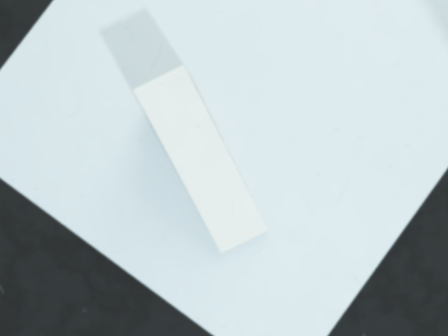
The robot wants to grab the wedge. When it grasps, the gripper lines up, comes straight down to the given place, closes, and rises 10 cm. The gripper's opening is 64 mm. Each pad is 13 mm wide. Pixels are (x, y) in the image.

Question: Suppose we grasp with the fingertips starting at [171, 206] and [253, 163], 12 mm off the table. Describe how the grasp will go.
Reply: It's held firmly, and lifts cleanly.
